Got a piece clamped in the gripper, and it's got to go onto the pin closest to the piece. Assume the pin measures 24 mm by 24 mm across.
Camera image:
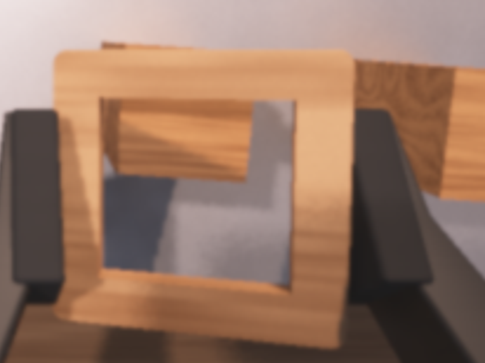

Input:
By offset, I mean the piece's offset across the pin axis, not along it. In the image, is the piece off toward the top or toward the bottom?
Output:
Bottom

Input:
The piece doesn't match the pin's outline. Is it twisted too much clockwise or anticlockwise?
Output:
anticlockwise

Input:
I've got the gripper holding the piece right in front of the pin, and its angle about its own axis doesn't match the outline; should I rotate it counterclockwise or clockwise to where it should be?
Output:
Rotate it 4° clockwise.

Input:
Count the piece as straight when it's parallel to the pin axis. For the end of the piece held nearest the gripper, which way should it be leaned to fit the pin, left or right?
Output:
right
